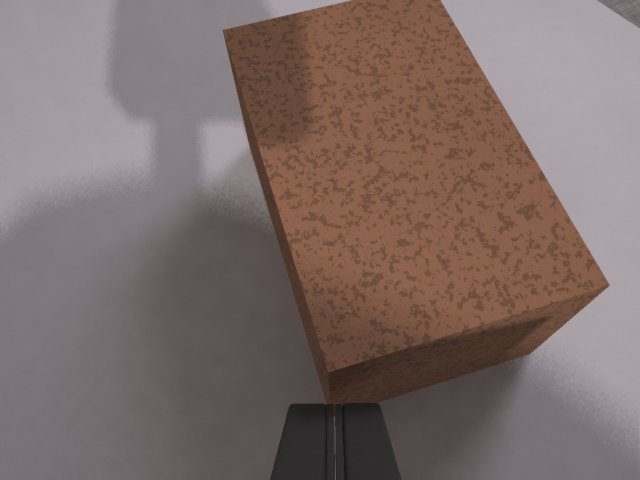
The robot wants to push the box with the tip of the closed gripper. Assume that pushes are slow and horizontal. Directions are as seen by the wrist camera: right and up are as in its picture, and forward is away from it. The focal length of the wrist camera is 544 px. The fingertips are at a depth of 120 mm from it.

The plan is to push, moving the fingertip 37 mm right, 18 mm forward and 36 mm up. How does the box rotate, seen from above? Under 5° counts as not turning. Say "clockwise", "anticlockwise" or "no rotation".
anticlockwise

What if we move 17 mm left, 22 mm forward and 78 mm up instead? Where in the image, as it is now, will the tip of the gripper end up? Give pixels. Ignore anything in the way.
[268, 94]

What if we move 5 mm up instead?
[334, 399]
